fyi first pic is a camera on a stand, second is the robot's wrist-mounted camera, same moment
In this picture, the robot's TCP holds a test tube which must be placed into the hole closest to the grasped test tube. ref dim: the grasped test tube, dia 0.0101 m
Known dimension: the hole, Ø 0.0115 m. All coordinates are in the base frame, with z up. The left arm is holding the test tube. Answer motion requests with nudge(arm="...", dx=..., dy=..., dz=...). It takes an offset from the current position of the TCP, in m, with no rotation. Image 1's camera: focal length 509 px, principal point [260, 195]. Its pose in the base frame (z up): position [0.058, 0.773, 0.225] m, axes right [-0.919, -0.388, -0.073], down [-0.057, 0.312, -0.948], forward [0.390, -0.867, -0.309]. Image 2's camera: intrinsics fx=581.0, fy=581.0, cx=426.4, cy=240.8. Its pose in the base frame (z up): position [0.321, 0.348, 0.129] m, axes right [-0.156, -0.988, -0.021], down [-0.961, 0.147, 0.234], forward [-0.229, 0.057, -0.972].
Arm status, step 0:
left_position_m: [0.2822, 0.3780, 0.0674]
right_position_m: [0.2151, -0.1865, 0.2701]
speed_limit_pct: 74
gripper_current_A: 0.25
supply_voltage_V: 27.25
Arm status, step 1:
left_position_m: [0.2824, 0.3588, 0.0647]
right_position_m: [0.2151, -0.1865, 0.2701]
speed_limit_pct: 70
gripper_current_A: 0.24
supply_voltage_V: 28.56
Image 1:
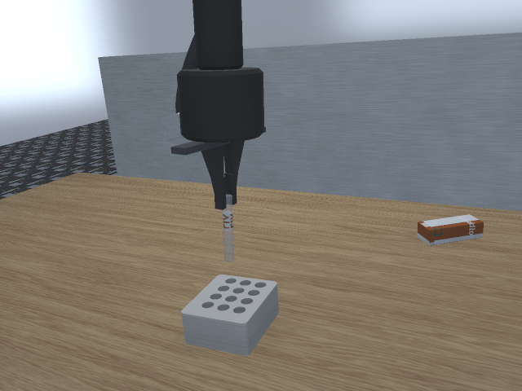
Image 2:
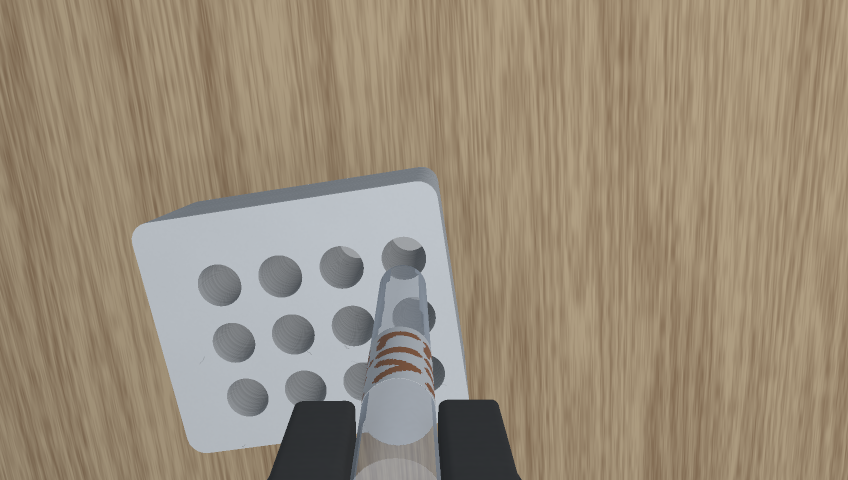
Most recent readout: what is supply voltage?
28.56 V
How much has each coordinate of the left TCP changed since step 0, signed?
[0.0002, -0.0192, -0.0027]
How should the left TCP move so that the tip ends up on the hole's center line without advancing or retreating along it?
nudge(arm="left", dx=0.0002, dy=0.0011, dz=0.0000)
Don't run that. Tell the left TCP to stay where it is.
nudge(arm="left", dx=0.0000, dy=0.0000, dz=0.0000)
